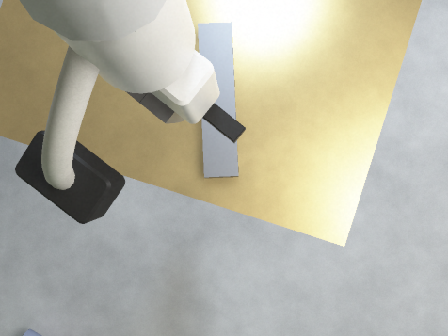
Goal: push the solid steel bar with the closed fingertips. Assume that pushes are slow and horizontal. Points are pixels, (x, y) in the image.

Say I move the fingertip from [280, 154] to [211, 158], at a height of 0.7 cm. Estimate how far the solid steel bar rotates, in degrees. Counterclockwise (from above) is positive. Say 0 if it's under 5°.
-21
